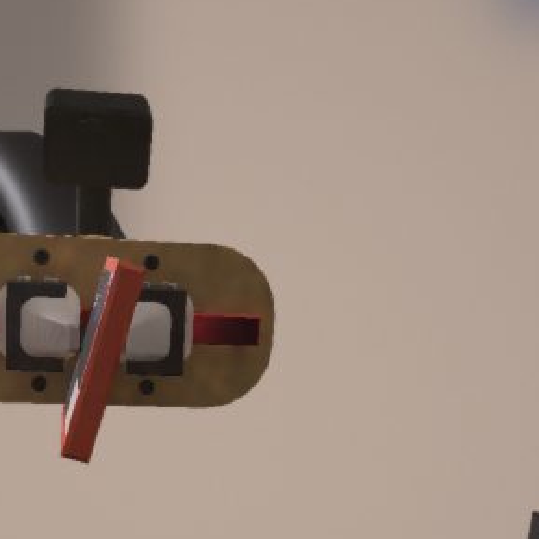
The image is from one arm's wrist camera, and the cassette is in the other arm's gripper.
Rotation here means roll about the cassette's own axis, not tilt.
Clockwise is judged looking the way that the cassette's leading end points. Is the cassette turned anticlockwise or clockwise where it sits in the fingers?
anticlockwise
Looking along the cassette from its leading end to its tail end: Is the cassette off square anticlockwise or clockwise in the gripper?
clockwise
